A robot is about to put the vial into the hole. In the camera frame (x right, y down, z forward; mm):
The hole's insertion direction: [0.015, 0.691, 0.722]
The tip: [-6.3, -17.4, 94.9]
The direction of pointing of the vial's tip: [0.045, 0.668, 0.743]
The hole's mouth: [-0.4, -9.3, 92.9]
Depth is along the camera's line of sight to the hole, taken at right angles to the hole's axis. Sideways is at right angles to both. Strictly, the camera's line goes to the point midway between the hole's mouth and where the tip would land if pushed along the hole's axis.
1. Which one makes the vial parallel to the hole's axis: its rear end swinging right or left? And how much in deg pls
Right, 2 deg
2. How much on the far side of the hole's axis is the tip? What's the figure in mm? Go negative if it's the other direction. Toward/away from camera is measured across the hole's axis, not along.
7.6
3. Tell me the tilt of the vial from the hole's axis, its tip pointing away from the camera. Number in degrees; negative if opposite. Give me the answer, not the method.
2
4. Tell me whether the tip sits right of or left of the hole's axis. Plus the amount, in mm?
Left, 5.5 mm
